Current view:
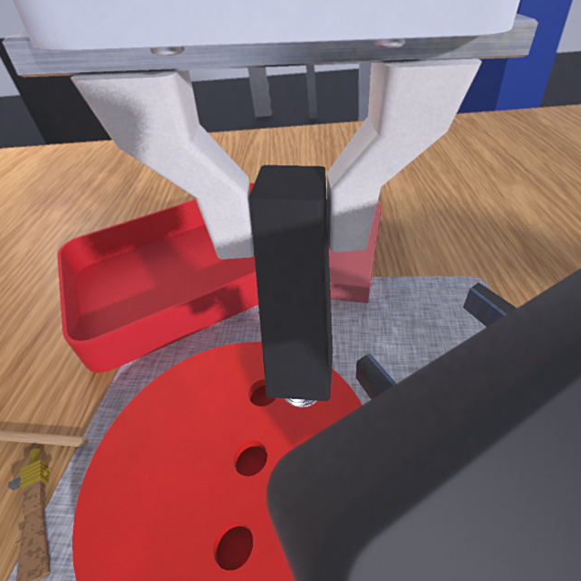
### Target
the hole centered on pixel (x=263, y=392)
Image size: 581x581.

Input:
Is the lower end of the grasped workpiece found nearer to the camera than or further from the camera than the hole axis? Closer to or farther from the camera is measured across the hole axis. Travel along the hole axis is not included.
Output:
Nearer

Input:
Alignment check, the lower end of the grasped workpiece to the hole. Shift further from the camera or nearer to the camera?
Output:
Further

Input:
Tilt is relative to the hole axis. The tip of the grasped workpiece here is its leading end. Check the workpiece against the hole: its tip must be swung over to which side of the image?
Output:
Right

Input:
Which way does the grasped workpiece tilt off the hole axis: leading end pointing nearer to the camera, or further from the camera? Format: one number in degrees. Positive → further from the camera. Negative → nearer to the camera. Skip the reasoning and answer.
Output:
1

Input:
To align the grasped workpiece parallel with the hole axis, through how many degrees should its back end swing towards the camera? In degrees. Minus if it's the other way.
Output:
-1

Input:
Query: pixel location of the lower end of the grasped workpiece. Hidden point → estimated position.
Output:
[302, 389]

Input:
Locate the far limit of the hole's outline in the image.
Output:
[261, 379]

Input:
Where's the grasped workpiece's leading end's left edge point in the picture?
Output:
[283, 393]

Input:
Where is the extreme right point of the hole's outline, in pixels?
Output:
[277, 388]

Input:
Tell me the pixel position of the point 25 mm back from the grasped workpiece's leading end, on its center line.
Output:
[299, 349]

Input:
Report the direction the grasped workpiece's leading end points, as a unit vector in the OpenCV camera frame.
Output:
[0.02, 0.77, 0.64]

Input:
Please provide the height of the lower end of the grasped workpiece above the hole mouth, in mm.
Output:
58.3

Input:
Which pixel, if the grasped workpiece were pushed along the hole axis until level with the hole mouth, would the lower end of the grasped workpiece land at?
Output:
[311, 454]

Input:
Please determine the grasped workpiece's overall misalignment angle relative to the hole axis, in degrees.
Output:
3
